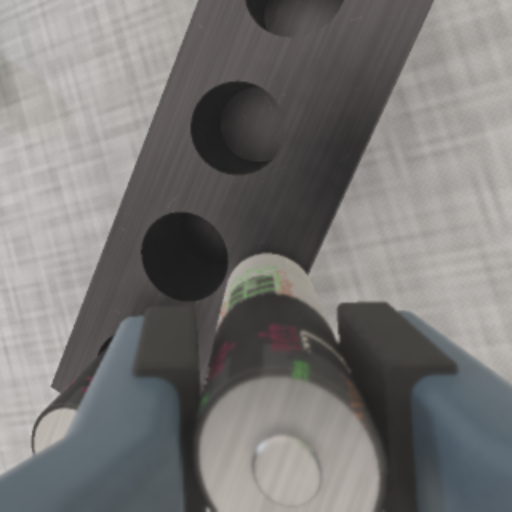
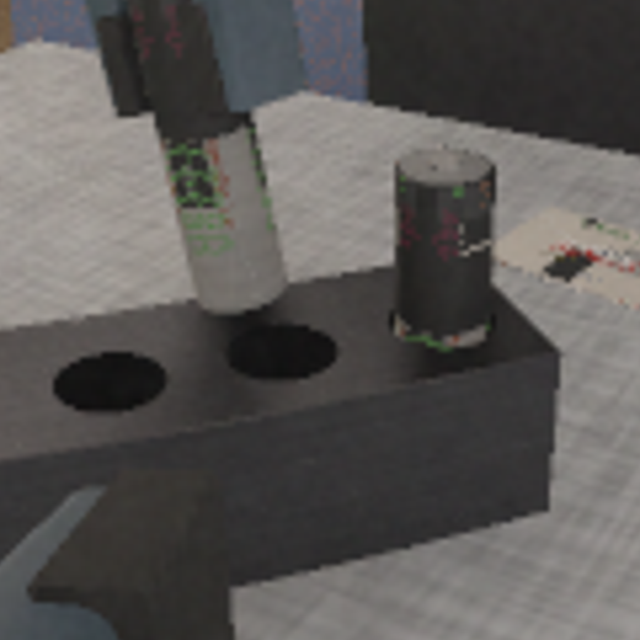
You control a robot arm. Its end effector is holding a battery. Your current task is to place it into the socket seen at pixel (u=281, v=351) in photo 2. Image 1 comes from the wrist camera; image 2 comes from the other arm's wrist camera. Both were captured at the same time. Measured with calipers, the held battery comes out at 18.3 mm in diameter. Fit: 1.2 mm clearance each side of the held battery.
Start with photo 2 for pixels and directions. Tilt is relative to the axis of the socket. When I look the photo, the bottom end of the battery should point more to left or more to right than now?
left
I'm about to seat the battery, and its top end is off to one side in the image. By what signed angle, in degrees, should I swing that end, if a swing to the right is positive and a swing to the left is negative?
8.8°
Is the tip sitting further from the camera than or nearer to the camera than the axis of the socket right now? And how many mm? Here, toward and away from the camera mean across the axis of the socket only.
further, 19.4 mm
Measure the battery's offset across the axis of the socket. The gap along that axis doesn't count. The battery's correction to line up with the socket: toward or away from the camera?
Toward
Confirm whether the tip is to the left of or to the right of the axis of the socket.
left
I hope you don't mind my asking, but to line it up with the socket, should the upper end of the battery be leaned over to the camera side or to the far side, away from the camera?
Camera side
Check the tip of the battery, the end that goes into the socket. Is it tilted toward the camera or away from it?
Toward the camera
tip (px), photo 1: (269, 297)
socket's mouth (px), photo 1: (183, 256)
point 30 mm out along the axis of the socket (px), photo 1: (137, 299)
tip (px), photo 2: (242, 292)
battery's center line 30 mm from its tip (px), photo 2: (210, 149)
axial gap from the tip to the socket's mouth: 2.4 mm
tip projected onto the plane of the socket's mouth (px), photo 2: (243, 302)
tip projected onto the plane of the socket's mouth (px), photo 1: (271, 293)
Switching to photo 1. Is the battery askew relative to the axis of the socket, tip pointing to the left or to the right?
left
